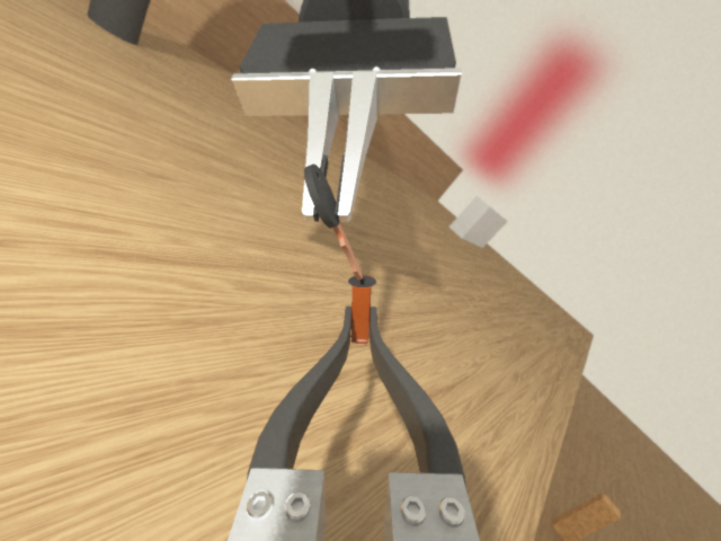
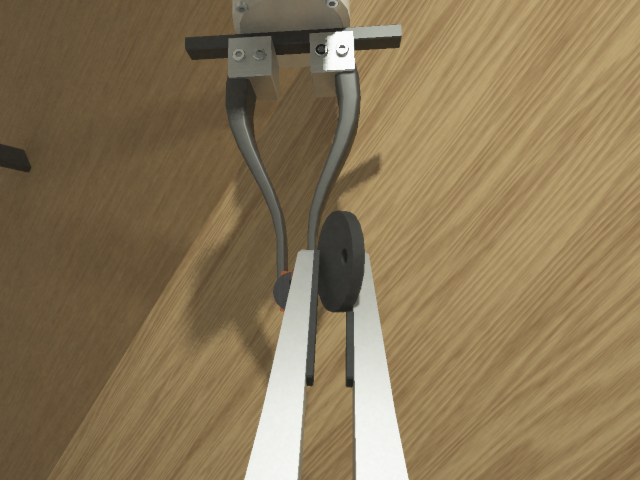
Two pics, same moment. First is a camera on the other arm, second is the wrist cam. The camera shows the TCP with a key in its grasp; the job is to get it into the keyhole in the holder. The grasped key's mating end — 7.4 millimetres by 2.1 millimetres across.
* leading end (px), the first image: (360, 278)
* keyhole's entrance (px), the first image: (362, 281)
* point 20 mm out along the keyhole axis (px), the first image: (363, 240)
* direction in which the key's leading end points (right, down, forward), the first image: [0.37, 0.84, 0.40]
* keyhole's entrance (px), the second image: (292, 291)
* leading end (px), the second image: (293, 276)
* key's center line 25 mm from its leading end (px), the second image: (319, 267)
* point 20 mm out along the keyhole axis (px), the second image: (284, 290)
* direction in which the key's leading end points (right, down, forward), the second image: [-0.35, 0.18, 0.92]
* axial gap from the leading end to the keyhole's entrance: 3.6 mm
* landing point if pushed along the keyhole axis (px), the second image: (295, 277)
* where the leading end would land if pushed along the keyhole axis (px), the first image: (359, 285)
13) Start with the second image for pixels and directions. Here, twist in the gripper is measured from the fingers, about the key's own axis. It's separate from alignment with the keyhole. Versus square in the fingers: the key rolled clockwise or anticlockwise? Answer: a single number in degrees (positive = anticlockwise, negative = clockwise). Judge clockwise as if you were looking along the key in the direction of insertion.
2
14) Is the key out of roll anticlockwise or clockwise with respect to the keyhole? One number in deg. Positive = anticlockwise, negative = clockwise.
1
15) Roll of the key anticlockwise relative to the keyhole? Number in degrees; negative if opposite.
1
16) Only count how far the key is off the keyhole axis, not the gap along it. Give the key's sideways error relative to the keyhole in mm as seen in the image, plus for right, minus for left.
+0.8 mm
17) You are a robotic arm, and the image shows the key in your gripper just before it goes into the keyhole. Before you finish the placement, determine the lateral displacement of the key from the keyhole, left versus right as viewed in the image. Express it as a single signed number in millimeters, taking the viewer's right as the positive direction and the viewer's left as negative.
+0.8 mm
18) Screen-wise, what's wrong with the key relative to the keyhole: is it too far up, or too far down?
It's too far up on the screen.
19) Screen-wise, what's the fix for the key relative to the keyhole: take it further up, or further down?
Take it further down on the screen.
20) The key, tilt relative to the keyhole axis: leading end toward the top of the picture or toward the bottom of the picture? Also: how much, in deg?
3° down
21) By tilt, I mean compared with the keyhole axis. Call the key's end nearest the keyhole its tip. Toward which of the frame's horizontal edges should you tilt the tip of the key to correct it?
Toward the top edge
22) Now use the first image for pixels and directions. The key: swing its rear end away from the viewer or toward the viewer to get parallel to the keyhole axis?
away
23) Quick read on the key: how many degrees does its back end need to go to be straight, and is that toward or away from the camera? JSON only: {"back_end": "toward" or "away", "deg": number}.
{"back_end": "away", "deg": 2}
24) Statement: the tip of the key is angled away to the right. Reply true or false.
true
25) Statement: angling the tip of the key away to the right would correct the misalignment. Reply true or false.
false
